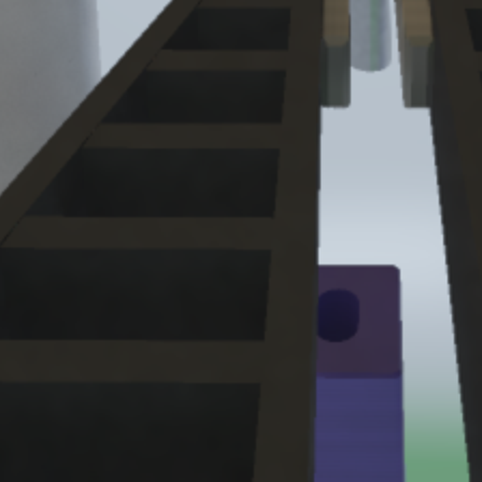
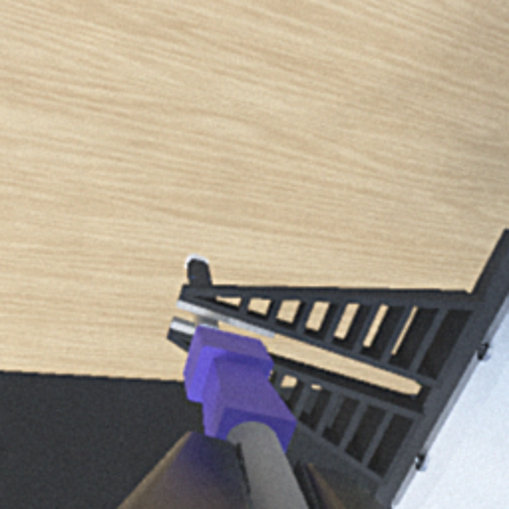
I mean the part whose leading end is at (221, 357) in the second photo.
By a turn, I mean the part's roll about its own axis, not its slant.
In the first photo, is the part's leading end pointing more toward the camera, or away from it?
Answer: toward
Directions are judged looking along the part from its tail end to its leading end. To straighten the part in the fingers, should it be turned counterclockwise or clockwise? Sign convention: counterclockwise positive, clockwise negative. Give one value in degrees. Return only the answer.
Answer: -2
